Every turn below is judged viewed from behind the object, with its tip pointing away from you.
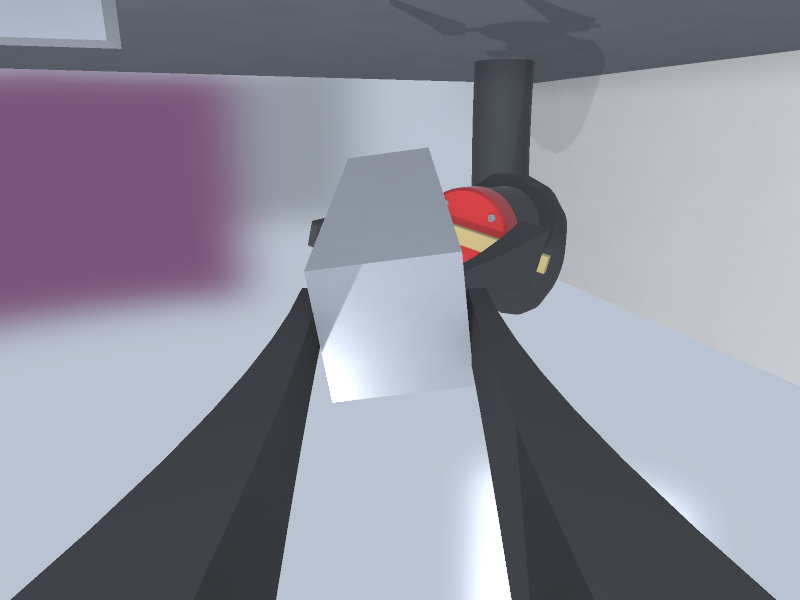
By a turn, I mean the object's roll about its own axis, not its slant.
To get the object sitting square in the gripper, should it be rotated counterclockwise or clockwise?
clockwise
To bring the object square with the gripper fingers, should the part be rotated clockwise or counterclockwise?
clockwise
